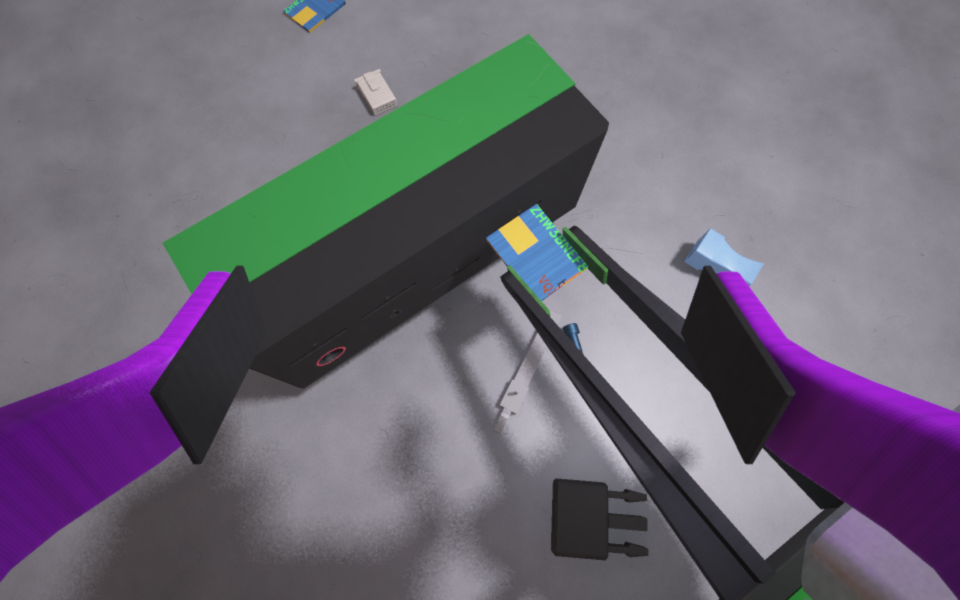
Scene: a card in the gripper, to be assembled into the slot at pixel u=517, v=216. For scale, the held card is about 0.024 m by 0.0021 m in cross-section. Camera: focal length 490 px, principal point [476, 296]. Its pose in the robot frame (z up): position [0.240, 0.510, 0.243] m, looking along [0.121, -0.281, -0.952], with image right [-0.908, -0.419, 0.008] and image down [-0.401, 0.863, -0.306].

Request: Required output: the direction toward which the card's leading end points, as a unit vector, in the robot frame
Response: [0.87, -0.50, 0.01]
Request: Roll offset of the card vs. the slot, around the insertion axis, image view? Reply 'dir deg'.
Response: ccw 3
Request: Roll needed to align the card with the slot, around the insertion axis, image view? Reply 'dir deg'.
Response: cw 3
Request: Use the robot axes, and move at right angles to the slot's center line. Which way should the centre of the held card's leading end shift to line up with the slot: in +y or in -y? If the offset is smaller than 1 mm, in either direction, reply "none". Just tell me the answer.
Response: -y
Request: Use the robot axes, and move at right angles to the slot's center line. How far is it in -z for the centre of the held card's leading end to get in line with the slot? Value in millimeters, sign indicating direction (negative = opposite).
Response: 14.9
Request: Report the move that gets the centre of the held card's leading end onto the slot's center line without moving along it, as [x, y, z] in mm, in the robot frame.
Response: [-4.4, -7.8, -14.9]
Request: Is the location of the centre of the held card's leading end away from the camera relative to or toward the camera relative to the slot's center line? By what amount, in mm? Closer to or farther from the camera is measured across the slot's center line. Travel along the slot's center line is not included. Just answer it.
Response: toward, 17.0 mm
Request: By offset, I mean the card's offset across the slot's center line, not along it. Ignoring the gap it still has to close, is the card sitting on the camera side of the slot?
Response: Yes
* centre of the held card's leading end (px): [511, 221]
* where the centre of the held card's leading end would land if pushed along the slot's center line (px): [502, 211]
